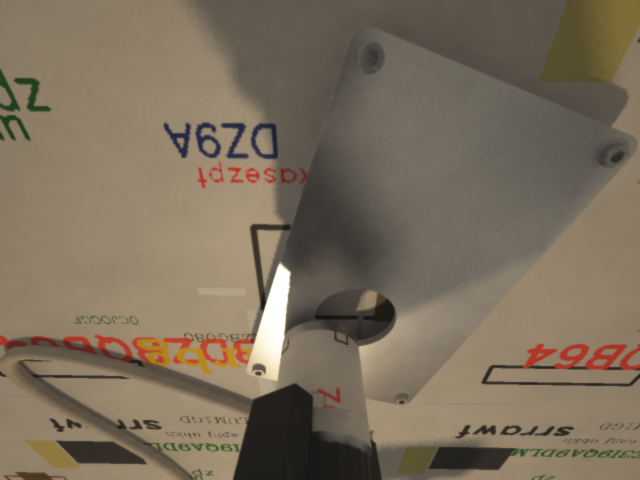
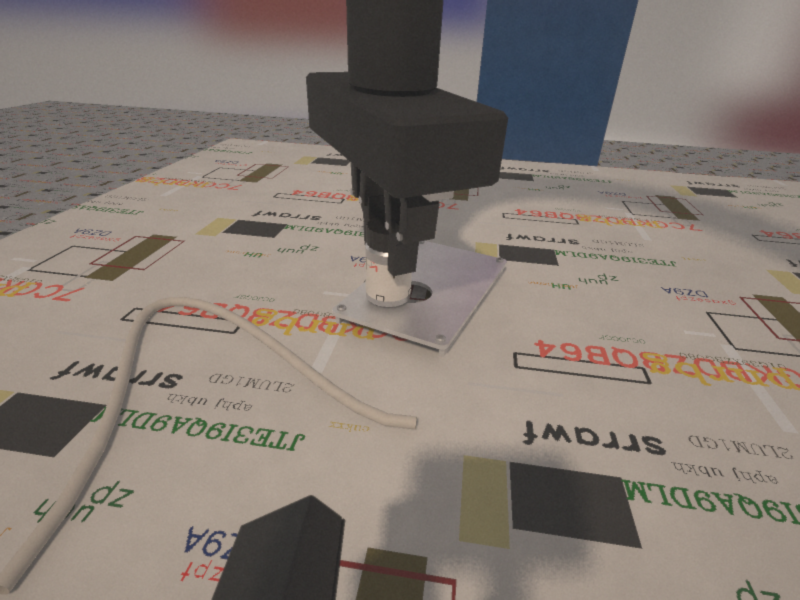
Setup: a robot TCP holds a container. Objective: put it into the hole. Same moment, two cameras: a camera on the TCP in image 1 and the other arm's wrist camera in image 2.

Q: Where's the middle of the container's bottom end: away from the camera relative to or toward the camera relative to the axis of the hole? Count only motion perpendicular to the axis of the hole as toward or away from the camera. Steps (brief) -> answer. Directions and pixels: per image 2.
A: Image 2: leading end at (388, 296), hole at (409, 291)
Image 1: leading end at (320, 341), hole at (355, 319)
Let g be the gap along the axis, d the offset away from image 2's camera, and s the offset to the right in image 2
s ≈ -14.8 mm
In image 2 it looks -4.5 mm out along the axis: 0.87 g + 0.49 d + 0.01 s = -4.5
In image 1 it looks 7.0 mm out along the axis: 0.74 g - 0.67 d + 0.01 s = 7.0
Solving: g = 0.6 mm, d = -10.0 mm
=> toward

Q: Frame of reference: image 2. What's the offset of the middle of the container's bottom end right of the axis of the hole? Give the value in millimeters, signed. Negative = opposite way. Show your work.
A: Leading end at (388, 296), hole at (409, 291)
Gap along the axis ≈ 0.7 mm
Pushed straight in, it lands at (388, 297)
Its miss has a component of 21.6 px left
Scale that way ≈ 1.46 px/mm
Offset = 21.6 / 1.46 = 14.8 mm
=> -14.8

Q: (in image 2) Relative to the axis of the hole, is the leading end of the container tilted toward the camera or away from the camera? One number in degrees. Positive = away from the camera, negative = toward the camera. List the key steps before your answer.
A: If it were straight, the container would be seen about 60° from end-on
It's seen about 57° from end-on
Its back end leans 60 - 57 = 3° toward the camera, so its leading end points away from the camera
=> 3
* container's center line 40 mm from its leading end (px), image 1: (320, 460)
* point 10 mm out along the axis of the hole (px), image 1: (357, 341)
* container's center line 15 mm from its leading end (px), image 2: (388, 277)
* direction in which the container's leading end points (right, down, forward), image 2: [-0.05, 0.83, 0.56]
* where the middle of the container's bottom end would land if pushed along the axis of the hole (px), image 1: (320, 340)

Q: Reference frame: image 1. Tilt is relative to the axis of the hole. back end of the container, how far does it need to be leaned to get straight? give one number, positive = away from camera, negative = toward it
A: -2°
